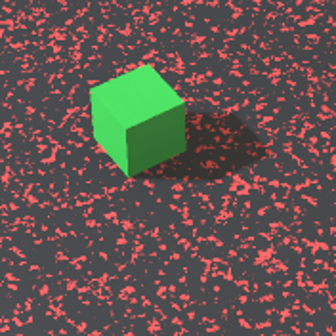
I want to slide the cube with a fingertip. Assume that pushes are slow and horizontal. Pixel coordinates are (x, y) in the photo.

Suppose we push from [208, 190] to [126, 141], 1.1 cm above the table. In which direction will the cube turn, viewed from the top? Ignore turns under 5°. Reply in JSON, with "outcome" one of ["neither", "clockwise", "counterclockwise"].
{"outcome": "clockwise"}

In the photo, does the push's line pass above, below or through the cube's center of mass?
Below it

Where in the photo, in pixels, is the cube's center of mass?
[138, 120]
